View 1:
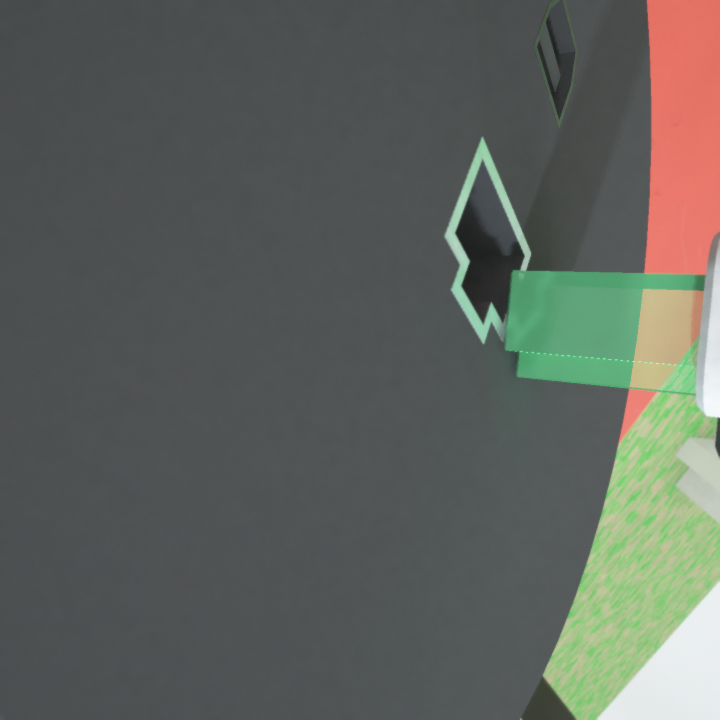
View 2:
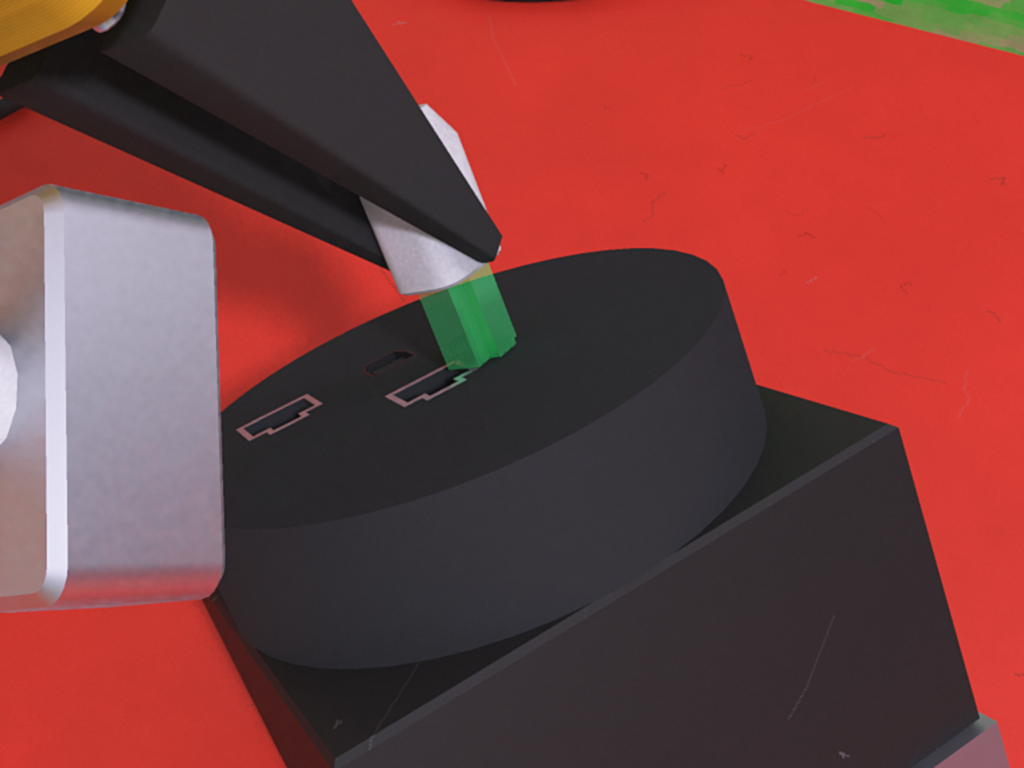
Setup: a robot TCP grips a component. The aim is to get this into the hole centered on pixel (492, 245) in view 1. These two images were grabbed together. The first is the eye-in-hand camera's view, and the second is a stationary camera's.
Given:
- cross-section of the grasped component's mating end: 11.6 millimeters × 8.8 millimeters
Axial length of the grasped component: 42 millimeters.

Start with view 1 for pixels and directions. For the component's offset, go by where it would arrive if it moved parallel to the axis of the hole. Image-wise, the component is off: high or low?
Low

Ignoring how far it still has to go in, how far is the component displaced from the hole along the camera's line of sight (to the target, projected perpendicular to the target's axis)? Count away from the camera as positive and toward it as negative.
+9 mm

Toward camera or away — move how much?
9 mm toward the camera.

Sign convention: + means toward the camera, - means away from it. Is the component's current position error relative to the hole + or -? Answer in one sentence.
The error is -.

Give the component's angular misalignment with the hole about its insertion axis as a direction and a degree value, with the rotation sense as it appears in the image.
anticlockwise 28 deg

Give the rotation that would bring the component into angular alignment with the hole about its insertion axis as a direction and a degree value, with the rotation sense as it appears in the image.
clockwise 28 deg
